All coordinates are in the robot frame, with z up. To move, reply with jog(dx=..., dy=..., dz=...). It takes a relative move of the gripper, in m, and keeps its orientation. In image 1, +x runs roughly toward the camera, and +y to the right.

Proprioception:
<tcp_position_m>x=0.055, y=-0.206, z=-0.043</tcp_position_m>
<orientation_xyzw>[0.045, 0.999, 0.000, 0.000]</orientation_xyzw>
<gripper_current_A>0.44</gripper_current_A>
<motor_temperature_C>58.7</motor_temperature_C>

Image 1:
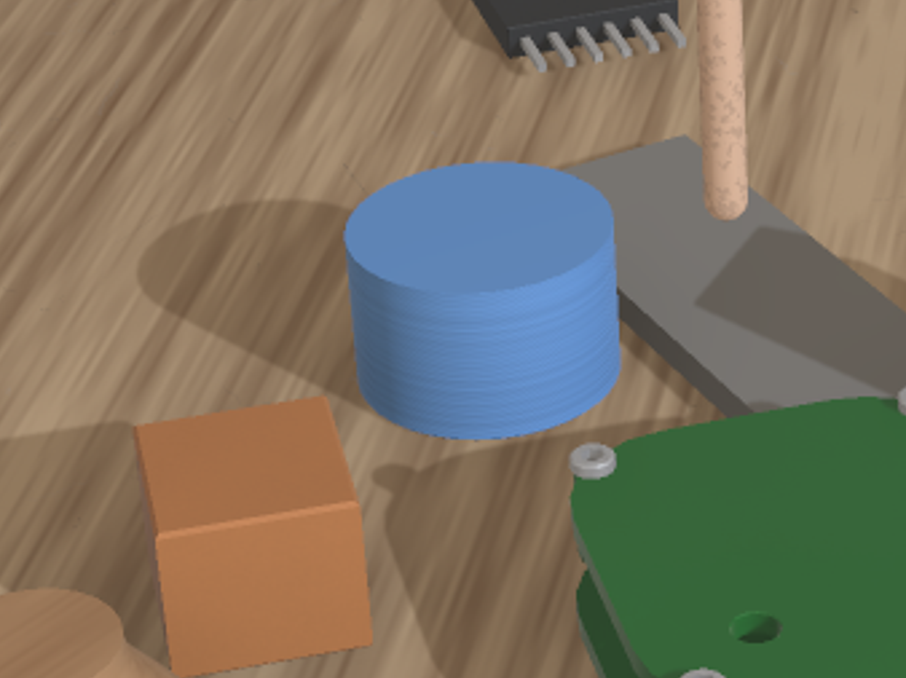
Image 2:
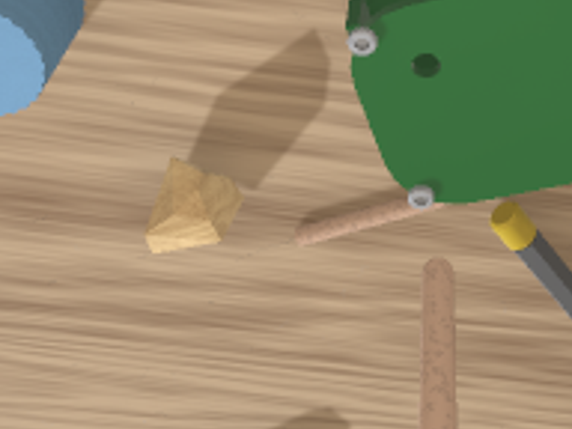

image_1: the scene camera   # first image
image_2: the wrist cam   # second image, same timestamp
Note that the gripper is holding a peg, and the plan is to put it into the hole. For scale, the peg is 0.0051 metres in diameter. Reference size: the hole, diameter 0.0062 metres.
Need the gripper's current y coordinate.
-0.206 m
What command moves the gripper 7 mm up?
jog(dx=0.000, dy=0.000, dz=0.007)
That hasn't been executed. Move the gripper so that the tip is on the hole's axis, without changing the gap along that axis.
jog(dx=0.003, dy=0.002, dz=0.000)
